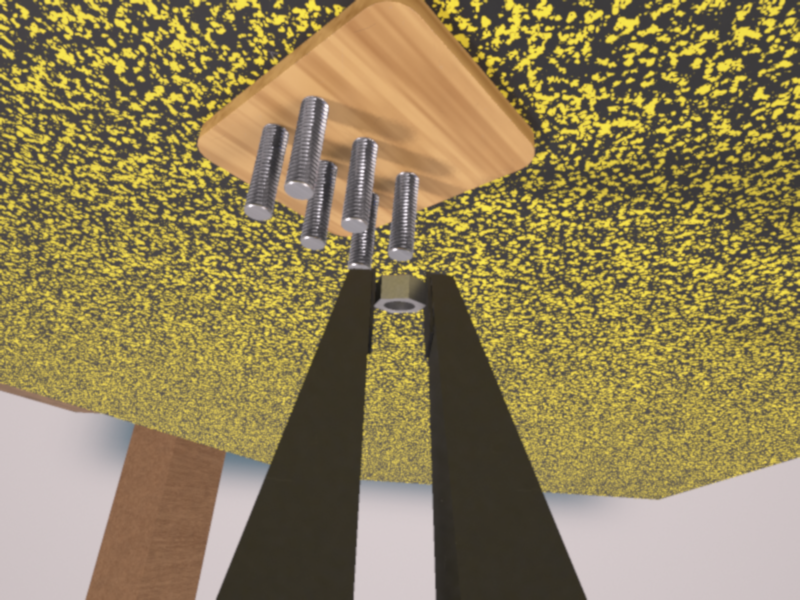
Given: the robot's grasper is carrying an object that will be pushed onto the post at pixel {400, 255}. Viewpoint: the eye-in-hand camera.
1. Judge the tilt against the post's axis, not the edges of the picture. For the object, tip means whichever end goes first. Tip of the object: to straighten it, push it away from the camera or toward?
Away

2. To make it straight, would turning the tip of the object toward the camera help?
No

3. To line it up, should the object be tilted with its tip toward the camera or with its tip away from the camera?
Tilt it 6° with its tip away from the camera.

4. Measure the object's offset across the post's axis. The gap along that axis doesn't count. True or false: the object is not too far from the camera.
True

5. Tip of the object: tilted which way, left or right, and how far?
2° to the left

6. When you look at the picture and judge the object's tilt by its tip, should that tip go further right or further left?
The tip should go further right.

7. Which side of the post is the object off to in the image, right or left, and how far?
Right, 0.7 mm

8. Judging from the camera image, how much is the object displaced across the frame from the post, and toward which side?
0.7 mm toward the right
